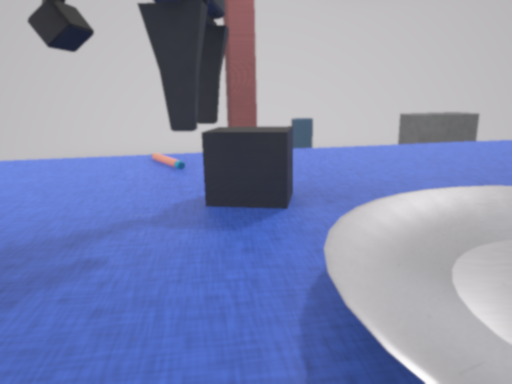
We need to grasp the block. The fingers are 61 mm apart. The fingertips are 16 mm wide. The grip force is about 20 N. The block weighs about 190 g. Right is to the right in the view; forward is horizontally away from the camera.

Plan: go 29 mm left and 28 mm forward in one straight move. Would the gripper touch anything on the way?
No
